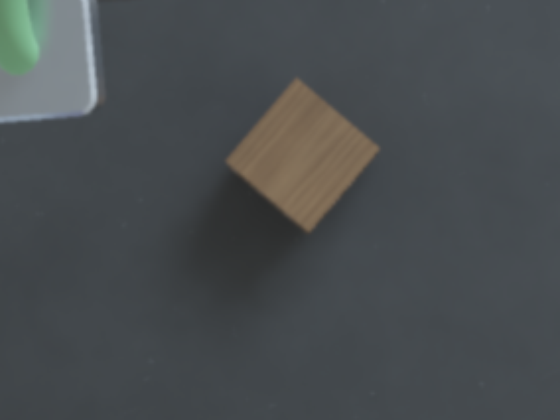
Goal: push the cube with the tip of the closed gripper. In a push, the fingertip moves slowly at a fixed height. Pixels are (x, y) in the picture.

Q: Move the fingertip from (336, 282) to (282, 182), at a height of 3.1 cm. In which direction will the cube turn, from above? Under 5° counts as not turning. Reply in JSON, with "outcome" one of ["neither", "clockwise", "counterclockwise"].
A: {"outcome": "clockwise"}
